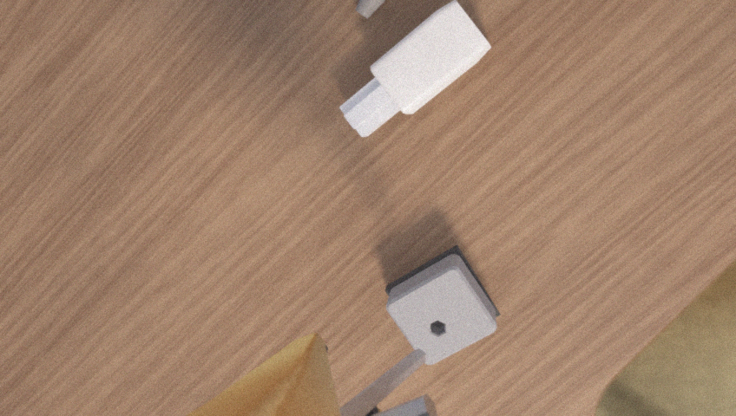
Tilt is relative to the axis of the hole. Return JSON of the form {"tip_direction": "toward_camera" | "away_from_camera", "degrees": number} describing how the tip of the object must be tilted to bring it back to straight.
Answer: {"tip_direction": "toward_camera", "degrees": 12.6}
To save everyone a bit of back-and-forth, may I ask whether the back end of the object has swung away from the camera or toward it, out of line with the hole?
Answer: Toward
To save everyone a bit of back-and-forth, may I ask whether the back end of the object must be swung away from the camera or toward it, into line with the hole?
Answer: Away
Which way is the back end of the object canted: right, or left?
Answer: It's canted left.
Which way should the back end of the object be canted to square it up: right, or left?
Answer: It should be canted right.
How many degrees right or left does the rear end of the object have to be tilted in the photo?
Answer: 13.5° right.
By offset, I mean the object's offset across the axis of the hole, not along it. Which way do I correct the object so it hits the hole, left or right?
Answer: right
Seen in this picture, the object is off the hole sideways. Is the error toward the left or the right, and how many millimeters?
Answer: Toward the left, 4 mm
